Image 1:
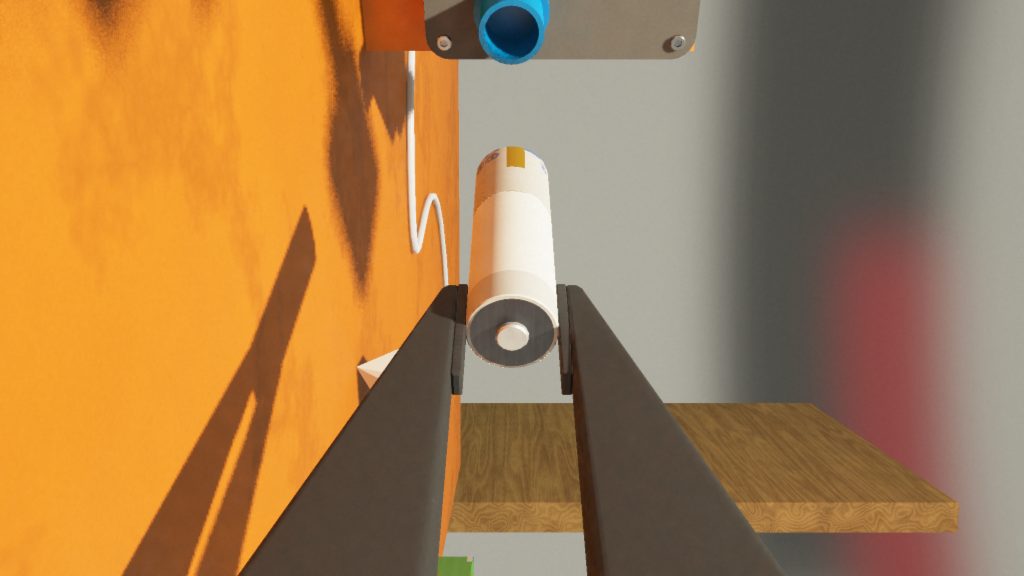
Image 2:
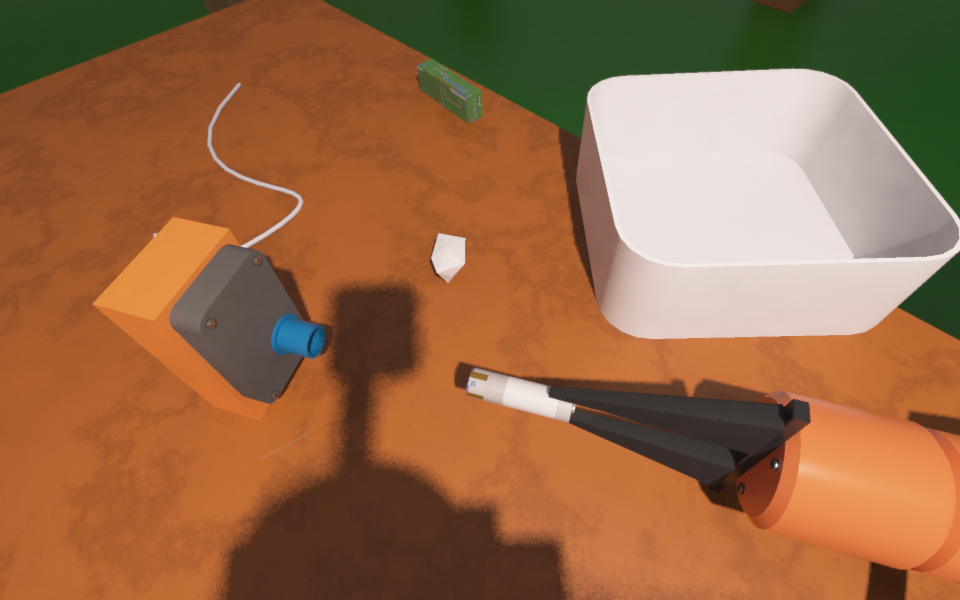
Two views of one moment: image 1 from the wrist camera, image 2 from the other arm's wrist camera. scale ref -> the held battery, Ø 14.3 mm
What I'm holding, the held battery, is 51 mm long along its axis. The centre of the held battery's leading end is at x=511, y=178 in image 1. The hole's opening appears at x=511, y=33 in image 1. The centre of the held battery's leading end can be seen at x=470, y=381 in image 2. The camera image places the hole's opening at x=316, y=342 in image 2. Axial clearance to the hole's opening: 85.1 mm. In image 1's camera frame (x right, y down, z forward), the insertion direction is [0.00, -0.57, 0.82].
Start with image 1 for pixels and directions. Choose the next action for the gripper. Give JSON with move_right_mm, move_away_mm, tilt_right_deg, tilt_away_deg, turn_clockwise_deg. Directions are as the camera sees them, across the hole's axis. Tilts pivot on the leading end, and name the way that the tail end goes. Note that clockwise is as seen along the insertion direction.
{"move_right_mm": -0.1, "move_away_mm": 0.2, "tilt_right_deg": 0, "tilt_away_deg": 0, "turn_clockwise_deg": 0}
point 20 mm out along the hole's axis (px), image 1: x=511, y=59
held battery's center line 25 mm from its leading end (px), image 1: x=511, y=245
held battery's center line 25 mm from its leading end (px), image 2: x=520, y=394
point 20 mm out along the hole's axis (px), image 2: x=350, y=350
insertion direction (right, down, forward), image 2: [-0.96, -0.21, 0.21]
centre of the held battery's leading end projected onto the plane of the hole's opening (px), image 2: x=316, y=342
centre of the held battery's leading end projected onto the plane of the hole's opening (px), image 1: x=511, y=32
